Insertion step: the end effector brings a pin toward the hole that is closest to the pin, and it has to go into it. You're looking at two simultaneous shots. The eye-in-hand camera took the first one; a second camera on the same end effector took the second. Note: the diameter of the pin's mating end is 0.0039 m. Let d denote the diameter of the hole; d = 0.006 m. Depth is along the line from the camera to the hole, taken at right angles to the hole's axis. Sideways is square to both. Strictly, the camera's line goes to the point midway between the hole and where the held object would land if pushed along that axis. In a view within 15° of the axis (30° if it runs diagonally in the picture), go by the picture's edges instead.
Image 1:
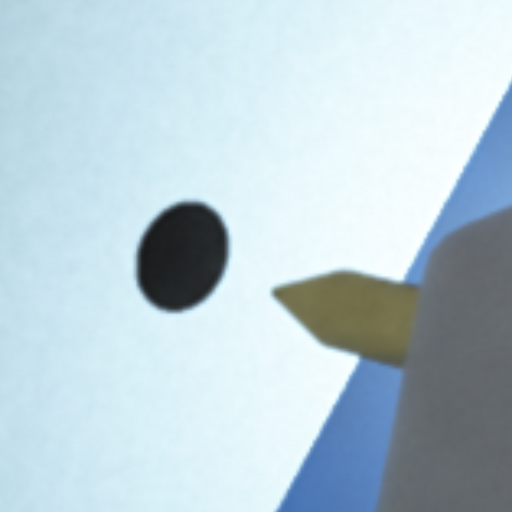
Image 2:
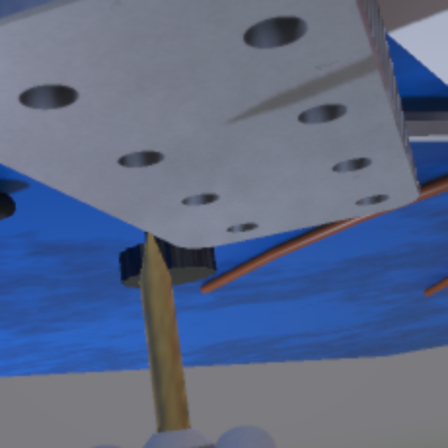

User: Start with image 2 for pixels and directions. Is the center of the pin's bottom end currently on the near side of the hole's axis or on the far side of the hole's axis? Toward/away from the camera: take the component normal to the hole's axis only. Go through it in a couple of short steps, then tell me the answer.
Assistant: Image 2: leading end at [149, 233], hole at [141, 159]
Image 1: leading end at [275, 291], hole at [183, 256]
Let g be the gap along the axis, d the offset away from image 2's camera, and s the offset to the right in image 2
s ≈ -0.1 mm
In image 2 it looks 9.2 mm out along the axis: 0.94 g + 0.33 d = 9.2
In image 1 it looks 0.5 mm across the axis (down is positive): -0.79 d - 0.62 s = 0.5
Solving: g = 10.0 mm, d = -0.6 mm
Final answer: near side
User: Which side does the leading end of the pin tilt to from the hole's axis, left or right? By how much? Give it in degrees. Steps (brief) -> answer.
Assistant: Leading end at [149, 233]
20 mm back along its center line: [170, 399]
If it were straight, that would be at [170, 399]
The difference has a component of 0.2 px right
At about 8.64 px/mm, that's 0.2 / 8.64 = 0.0 mm
Its back end leans asin(0.0 / 20) = 0° that way
Final answer: 0°
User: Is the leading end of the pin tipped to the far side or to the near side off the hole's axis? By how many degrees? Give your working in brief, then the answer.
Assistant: If it were straight, the pin would be seen about 76° from end-on
It's seen about 76° from end-on
Its back end leans 76 - 76 = 0°
Final answer: 0°
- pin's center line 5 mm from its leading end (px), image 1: [330, 306]
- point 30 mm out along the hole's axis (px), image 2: [170, 400]
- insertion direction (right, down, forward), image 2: [-0.13, -0.95, 0.27]
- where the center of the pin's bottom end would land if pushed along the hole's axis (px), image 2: [140, 157]
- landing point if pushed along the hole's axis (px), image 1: [175, 264]
